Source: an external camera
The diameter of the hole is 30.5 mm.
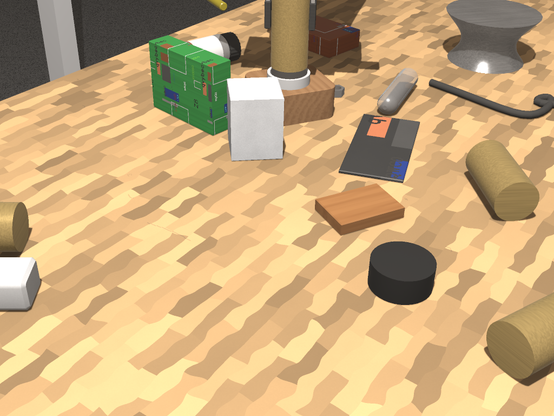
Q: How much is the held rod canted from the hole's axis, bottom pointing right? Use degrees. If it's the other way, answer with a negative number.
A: 0.2
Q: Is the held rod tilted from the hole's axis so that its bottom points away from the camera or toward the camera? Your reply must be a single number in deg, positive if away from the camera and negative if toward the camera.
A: 0.0
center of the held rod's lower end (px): [289, 65]
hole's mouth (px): [288, 71]
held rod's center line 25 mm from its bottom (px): [289, 35]
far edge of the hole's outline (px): [288, 64]
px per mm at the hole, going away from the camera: 0.5
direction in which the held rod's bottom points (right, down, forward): [-0.02, 0.84, 0.55]
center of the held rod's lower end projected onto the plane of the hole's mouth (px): [288, 71]
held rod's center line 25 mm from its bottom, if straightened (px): [290, 35]
